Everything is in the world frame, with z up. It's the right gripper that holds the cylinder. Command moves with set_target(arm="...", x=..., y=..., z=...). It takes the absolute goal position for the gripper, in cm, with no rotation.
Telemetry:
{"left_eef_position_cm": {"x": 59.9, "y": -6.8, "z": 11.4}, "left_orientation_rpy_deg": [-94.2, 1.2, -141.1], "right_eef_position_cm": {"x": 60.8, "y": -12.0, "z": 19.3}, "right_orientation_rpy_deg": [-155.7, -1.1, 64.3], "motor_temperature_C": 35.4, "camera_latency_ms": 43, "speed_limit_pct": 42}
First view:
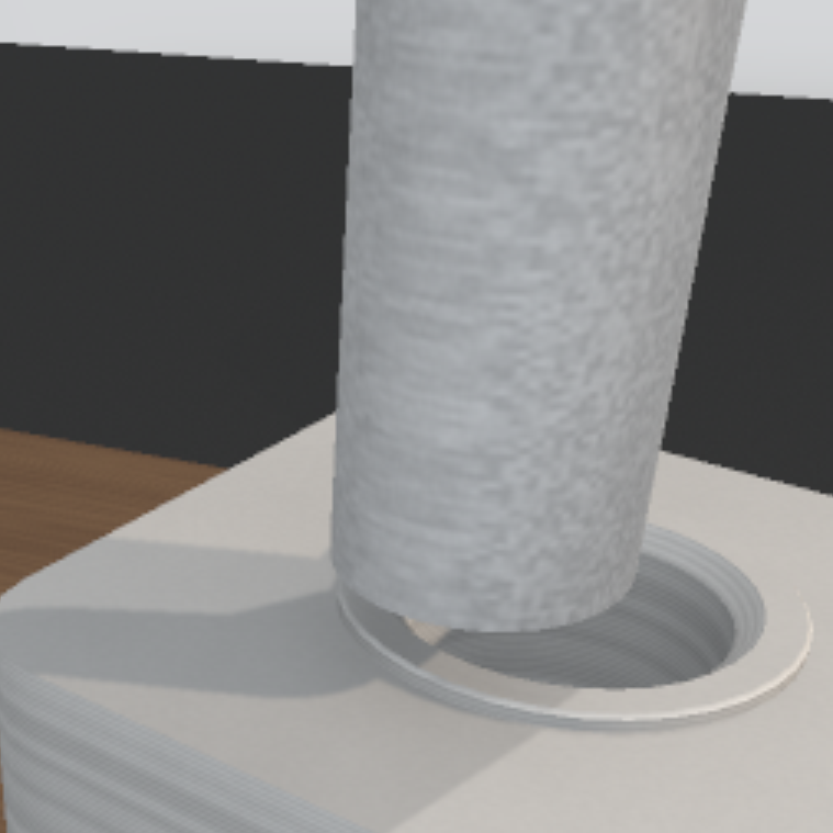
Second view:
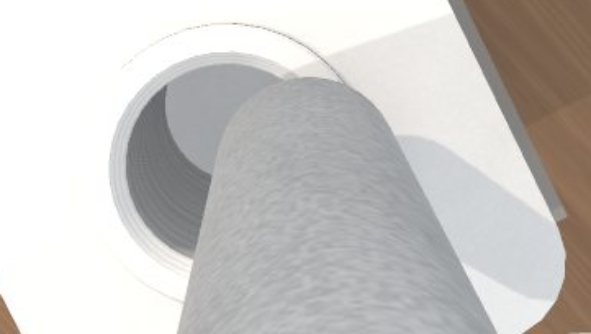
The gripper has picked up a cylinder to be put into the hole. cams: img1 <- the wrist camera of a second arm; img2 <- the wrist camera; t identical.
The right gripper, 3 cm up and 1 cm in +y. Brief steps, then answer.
Now at {"x": 60.8, "y": -12.0, "z": 19.3}
Move by {"x": 0.0, "y": 1.0, "z": 3.0}
x: 60.8 + 0.0 = 60.8
y: -12.0 + 1.0 = -11.0
z: 19.3 + 3.0 = 22.3
So: set_target(arm="right", x=60.8, y=-11.0, z=22.3)

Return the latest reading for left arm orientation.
[-94.2, 1.2, -141.1]
